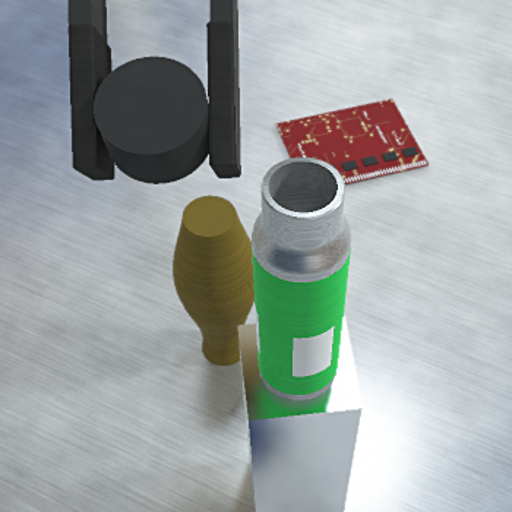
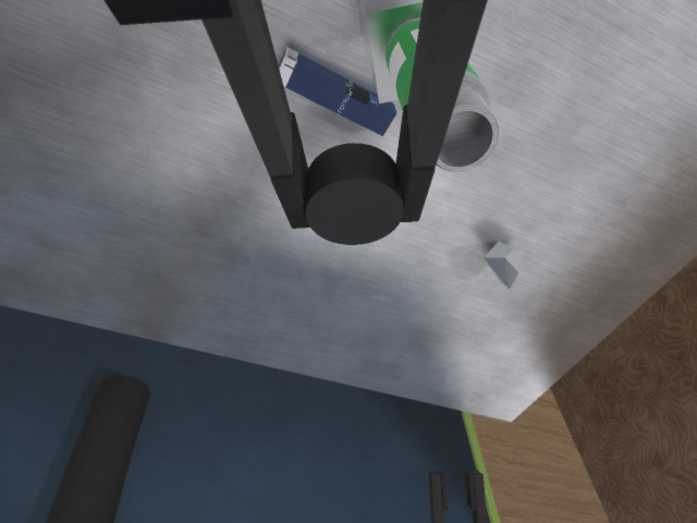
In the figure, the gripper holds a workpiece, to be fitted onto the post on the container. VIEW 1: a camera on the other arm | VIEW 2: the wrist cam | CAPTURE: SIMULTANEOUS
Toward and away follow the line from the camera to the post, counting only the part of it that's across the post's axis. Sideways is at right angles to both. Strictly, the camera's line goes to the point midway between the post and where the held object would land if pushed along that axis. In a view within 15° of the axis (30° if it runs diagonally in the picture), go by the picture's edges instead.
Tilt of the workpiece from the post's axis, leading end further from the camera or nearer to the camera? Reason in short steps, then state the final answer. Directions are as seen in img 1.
Leading end at (160,137)
10 mm back along its center line: (153,114)
If it were straight, that would be at (155,106)
The difference has a component of 7.0 px nearer to the camera
At about 2.84 px/mm, that's 7.0 / 2.84 = 2.5 mm
Its back end leans asin(2.5 / 10) = 14° that way, so its leading end points further from the camera
=> further
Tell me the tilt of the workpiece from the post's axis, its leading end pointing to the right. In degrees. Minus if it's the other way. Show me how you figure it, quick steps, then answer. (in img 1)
Leading end at (160,137)
10 mm back along its center line: (153,114)
If it were straight, that would be at (155,106)
The difference has a component of 2.0 px to the left
At about 4.16 px/mm, that's 2.0 / 4.16 = 0.5 mm
Its back end leans asin(0.5 / 10) = 3° that way, so its leading end points to the right
=> 3
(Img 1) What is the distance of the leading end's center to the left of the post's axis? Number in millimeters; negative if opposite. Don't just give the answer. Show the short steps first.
Leading end at (160,137), post at (303,186)
Gap along the axis ≈ 18.4 mm
Pushed straight on, it lands at (169,188)
Its miss has a component of 133.6 px to the left
Scale that way ≈ 3.67 px/mm
Offset = 133.6 / 3.67 = 36.4 mm
=> 36.4
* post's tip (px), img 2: (462,140)
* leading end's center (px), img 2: (352,178)
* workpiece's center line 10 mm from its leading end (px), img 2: (354,203)
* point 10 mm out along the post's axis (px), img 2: (470,154)
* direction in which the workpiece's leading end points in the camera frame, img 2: [-0.03, -0.81, 0.58]
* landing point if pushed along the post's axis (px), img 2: (349,150)
